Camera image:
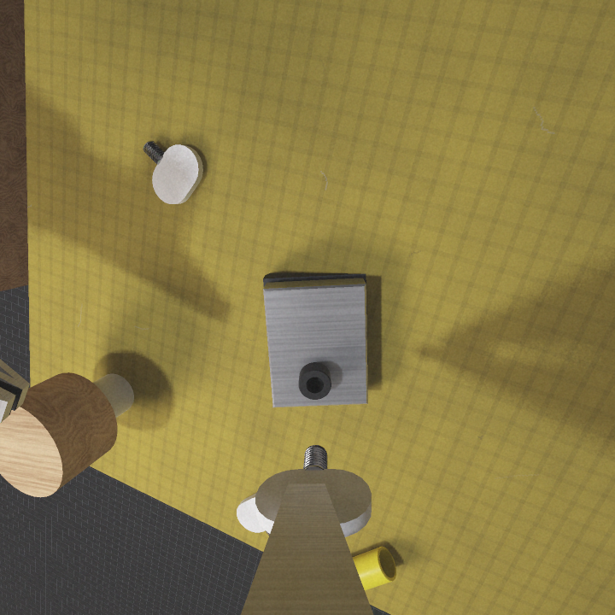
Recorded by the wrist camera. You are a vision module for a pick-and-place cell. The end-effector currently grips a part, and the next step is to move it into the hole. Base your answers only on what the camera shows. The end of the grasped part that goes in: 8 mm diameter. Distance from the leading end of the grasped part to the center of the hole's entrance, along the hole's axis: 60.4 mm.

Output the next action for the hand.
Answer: Tilt the part's rear end 2° to the right, pivoting on its leading end. Move the part 3 mm further from the camera. Then guide it straight in.

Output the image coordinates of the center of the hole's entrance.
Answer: (314, 385)

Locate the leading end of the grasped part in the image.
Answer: (316, 454)

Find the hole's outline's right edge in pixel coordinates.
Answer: (323, 385)

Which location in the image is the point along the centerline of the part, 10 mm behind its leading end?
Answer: (315, 472)

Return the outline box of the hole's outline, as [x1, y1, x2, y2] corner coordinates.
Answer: [306, 377, 323, 393]

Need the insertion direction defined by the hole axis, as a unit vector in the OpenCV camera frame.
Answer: [0.02, -0.26, 0.96]

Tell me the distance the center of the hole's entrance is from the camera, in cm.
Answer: 20.6 cm

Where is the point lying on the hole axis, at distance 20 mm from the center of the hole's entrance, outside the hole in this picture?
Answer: (314, 405)

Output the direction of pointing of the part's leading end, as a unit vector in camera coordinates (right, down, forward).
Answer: [0.05, -0.25, 0.97]

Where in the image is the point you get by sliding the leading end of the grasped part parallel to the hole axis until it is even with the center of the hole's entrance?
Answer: (315, 378)

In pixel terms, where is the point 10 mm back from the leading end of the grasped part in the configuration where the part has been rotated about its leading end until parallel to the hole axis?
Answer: (316, 473)

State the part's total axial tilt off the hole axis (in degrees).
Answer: 2°
